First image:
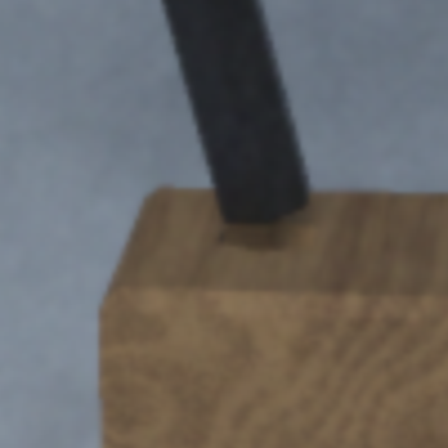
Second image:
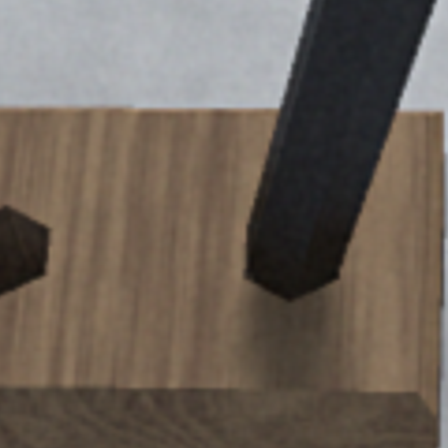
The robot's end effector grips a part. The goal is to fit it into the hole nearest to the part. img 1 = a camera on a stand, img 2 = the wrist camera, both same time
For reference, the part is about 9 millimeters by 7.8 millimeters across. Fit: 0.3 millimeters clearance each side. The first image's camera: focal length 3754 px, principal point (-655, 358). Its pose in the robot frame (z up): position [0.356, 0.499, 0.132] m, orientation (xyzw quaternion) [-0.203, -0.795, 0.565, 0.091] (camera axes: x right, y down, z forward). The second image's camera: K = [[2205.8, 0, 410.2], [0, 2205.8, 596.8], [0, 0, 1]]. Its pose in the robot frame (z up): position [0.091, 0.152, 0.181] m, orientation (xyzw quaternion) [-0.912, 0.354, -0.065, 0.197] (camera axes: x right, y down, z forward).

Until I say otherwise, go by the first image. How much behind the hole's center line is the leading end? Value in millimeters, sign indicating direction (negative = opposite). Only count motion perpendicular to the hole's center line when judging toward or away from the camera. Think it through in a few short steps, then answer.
The first image: leading end at (268, 209), hole at (267, 235)
The second image: leading end at (290, 257), hole at (292, 255)
Let g be the gap along the axis, d the offset away from the first image's camera, and s the offset to the right in the first image
s ≈ 0.1 mm
In the first image it looks 2.4 mm out along the axis: 0.95 g + 0.33 d = 2.4
In the second image it looks -0.2 mm out along the axis: 0.55 g - 0.84 d + 0.05 s = -0.2
Solving: g = 2.0 mm, d = 1.5 mm
Answer: 1.5

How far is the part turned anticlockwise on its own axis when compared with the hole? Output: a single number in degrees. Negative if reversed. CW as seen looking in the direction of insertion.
2

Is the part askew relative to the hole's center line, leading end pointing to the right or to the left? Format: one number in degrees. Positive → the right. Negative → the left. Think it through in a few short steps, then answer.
Leading end at (268, 209)
10 mm back along its center line: (240, 107)
If it were straight, that would be at (268, 104)
The difference has a component of 27.8 px to the left
At about 11.43 px/mm, that's 27.8 / 11.43 = 2.4 mm
Its back end leans asin(2.4 / 10) = 14° that way, so its leading end points to the right
Answer: 14
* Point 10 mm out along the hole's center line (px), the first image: (267, 130)
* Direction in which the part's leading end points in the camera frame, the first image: [0.32, 0.91, 0.28]
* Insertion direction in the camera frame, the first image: [0.08, 0.93, 0.35]
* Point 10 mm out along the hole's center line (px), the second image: (284, 189)
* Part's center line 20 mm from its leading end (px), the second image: (335, 116)
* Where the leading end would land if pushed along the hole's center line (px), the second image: (292, 269)
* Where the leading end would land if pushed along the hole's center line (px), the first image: (268, 230)

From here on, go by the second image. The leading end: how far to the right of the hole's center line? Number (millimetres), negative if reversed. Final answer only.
-0.2
